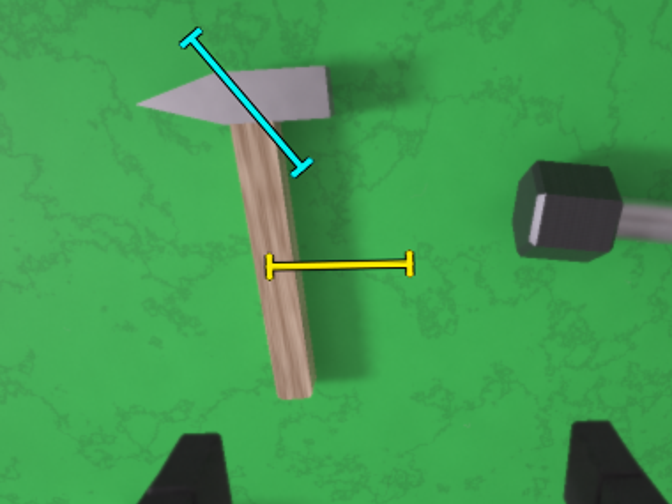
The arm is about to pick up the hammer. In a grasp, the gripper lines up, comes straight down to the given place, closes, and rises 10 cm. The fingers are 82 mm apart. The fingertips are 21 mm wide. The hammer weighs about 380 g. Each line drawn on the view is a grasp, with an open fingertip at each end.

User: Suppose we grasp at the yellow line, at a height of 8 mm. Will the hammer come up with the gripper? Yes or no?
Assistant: No
